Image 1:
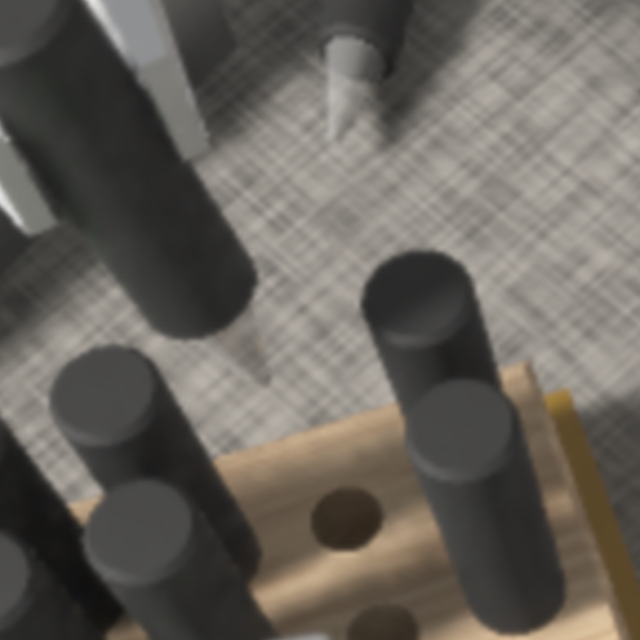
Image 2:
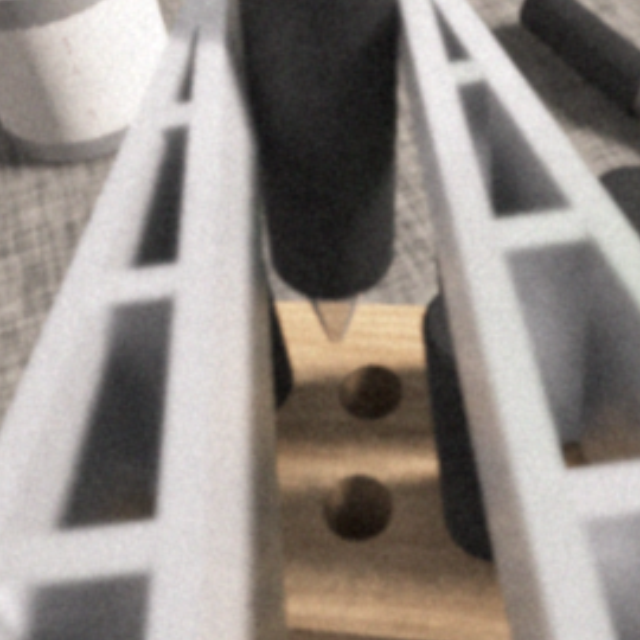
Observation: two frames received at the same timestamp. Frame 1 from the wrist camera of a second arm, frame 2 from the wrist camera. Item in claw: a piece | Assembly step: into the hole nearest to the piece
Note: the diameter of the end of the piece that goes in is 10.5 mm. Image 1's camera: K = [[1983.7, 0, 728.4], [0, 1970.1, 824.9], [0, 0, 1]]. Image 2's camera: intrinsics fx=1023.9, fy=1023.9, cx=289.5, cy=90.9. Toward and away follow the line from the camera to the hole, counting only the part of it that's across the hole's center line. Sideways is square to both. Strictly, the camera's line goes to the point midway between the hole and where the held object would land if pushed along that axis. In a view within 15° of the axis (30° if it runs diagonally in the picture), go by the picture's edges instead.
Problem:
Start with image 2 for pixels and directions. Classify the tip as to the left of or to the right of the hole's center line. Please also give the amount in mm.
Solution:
2.1 mm right
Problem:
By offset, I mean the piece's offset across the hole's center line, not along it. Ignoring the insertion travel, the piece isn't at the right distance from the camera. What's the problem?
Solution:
It's too far from the camera.
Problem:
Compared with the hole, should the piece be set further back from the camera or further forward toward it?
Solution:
Further forward
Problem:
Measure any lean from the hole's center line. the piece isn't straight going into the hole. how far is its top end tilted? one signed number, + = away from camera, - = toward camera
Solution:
-6.4°
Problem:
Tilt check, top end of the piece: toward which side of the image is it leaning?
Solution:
Right
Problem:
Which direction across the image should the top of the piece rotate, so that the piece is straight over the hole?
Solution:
Left
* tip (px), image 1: x=263, y=381
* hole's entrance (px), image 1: x=347, y=519
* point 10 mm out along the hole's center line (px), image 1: x=331, y=486
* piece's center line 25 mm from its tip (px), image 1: x=179, y=260
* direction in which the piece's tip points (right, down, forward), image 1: [0.18, 0.36, 0.92]
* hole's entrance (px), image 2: x=357, y=507
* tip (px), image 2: x=336, y=336
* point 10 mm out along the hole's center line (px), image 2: x=349, y=472
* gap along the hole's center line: 41.0 mm
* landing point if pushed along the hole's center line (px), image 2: x=369, y=499
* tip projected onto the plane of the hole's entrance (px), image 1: x=338, y=531
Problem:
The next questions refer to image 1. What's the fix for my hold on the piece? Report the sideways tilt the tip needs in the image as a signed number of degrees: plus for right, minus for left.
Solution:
-5.6°
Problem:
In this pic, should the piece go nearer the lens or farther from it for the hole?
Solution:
Farther
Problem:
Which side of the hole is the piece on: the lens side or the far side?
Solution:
the lens side
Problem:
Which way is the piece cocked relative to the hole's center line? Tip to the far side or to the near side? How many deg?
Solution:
5.6° to the near side
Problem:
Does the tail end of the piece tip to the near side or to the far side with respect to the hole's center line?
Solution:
far side
